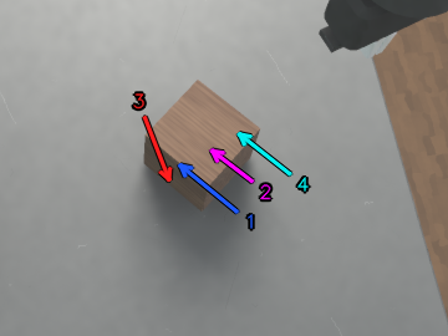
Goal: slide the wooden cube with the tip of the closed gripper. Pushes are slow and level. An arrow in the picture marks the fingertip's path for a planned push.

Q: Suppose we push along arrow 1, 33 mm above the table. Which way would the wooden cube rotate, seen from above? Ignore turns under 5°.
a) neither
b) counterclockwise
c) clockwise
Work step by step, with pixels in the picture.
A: The push goes from (236, 211) to (180, 165).
In the picture, it goes mostly left.
The center of mass is at (199, 146).
The push's line passes below the center of mass.
Pushing left, below the center of mass, turns it clockwise.
Answer: c
